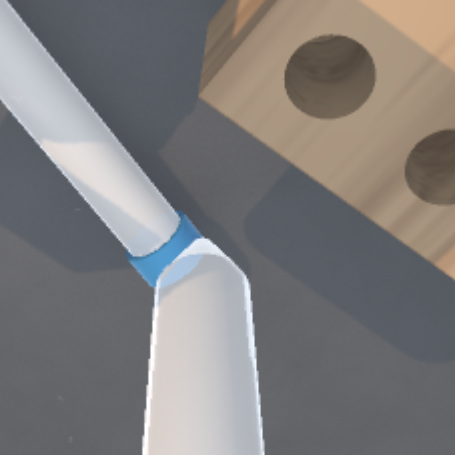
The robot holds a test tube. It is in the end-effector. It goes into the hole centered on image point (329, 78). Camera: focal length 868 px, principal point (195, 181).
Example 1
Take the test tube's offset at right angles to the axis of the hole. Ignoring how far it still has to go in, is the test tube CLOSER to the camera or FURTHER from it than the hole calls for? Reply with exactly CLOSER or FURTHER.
FURTHER
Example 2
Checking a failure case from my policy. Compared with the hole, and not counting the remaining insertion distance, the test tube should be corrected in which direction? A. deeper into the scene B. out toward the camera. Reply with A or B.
B
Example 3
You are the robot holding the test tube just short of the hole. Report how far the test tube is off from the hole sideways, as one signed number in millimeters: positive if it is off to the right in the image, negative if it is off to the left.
-23.0 mm
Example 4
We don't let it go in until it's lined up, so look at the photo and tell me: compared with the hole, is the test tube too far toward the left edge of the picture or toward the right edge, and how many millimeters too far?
Toward the left edge, 23.0 mm
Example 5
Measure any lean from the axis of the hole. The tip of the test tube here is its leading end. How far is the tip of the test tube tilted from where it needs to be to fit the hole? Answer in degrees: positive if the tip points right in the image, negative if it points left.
-3.2°
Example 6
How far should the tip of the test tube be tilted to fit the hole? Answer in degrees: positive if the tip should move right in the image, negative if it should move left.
+3.2°
